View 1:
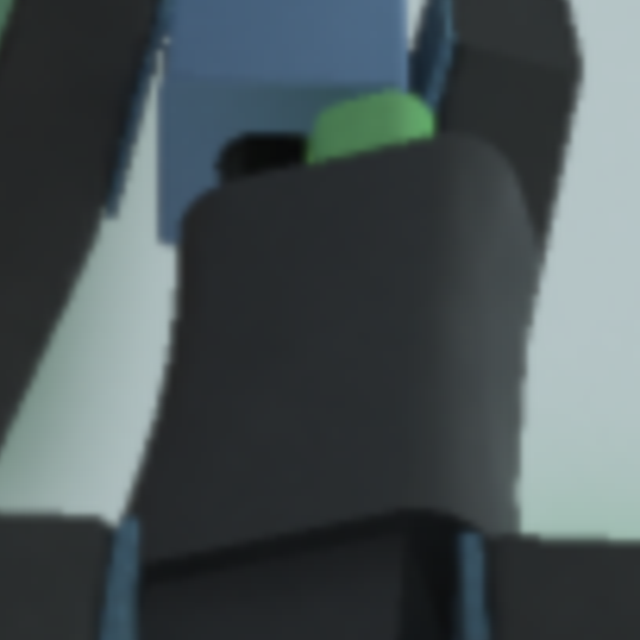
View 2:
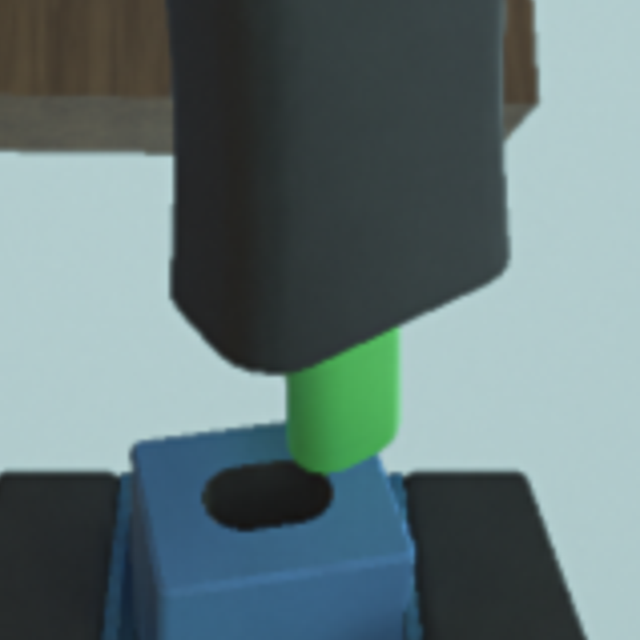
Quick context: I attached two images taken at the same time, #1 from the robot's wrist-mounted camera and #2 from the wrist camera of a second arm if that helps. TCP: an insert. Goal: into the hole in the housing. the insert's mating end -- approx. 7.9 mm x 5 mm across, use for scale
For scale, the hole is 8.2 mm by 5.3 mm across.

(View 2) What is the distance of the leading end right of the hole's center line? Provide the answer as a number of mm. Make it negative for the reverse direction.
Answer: 4.7
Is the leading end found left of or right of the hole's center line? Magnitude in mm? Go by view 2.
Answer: right, 4.7 mm
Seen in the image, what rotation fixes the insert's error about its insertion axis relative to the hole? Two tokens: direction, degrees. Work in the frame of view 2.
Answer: clockwise 20.0
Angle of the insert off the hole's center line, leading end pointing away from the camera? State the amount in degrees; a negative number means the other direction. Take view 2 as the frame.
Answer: 0.4
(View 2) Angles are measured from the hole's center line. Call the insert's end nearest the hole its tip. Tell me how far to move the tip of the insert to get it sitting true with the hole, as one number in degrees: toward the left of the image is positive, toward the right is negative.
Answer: 3.4°
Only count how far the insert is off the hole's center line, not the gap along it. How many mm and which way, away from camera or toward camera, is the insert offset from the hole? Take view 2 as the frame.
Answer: 5.1 mm away from the camera.
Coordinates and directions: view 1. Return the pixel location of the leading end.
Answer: (373, 128)
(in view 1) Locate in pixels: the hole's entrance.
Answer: (279, 169)
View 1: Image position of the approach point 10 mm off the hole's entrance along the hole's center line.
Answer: (274, 254)
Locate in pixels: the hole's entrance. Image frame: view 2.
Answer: (267, 494)
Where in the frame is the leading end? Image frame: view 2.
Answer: (343, 437)
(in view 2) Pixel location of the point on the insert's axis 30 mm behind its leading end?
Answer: (338, 55)
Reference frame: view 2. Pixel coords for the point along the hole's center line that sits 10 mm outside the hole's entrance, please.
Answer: (272, 376)
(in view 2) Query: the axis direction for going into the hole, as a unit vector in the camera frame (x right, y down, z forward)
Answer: [-0.03, 0.87, 0.49]
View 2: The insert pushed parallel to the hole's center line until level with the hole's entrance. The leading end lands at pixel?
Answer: (343, 441)
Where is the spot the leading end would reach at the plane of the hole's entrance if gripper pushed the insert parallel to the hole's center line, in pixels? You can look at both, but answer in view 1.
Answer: (373, 125)
